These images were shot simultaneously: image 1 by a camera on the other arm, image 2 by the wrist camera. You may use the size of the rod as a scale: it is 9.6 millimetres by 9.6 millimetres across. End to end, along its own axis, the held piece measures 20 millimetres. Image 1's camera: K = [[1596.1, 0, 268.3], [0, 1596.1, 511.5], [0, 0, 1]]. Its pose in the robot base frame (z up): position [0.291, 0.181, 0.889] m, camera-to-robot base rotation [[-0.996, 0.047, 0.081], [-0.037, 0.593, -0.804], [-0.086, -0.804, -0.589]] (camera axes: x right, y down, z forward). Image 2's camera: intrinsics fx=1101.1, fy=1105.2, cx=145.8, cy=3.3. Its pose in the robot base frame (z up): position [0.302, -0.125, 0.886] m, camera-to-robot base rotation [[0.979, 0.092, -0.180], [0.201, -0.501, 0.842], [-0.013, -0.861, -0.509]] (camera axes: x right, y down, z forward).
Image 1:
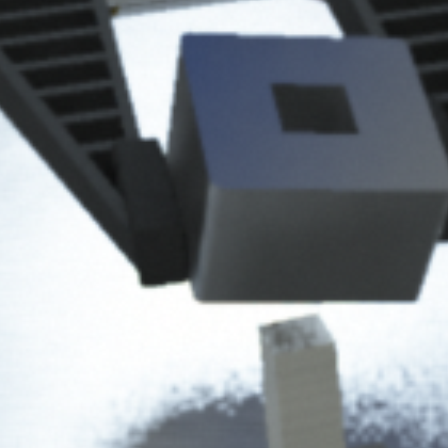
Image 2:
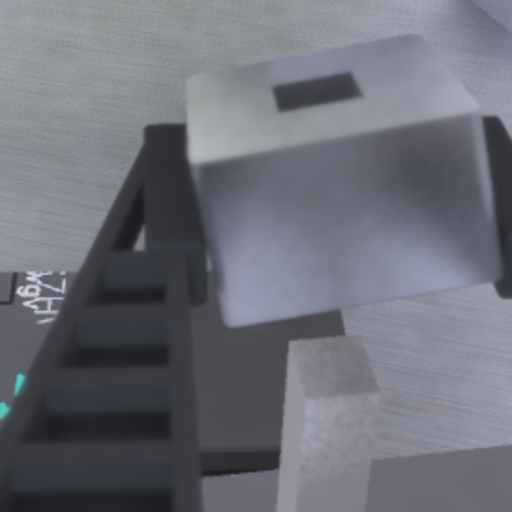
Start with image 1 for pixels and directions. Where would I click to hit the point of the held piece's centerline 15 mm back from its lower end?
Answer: (307, 139)

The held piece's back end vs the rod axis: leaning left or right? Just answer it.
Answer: Right

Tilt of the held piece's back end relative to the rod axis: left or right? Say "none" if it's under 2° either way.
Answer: Right

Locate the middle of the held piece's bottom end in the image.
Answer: (288, 226)

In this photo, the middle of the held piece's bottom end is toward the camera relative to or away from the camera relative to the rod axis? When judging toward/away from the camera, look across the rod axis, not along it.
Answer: Toward

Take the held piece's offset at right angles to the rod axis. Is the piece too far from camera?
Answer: No

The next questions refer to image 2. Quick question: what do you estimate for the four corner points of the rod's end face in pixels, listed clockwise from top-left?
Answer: (289, 341), (359, 334), (380, 392), (306, 399)

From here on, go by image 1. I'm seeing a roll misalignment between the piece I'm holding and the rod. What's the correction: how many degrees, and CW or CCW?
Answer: 6° CCW

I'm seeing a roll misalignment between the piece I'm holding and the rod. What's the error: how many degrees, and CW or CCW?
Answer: 6° CW

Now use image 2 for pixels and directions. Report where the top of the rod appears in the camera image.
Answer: (333, 366)

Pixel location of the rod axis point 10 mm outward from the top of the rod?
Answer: (339, 310)

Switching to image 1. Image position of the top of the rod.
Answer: (296, 332)

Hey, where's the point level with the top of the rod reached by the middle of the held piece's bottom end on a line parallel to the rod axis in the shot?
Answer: (298, 342)

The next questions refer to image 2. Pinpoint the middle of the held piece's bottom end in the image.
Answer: (343, 242)

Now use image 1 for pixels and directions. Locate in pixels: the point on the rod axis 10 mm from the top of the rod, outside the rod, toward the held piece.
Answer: (291, 271)

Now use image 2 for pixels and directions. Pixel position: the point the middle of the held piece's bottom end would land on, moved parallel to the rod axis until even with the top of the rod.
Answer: (332, 348)

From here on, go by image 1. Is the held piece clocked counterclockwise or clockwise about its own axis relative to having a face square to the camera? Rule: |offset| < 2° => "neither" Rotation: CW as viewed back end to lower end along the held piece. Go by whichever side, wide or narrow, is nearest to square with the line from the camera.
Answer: Counterclockwise

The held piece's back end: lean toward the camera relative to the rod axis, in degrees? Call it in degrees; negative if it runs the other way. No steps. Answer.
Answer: 16

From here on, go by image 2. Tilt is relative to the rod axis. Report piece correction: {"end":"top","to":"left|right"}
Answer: {"end":"top","to":"right"}

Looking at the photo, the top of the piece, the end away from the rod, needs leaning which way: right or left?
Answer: right
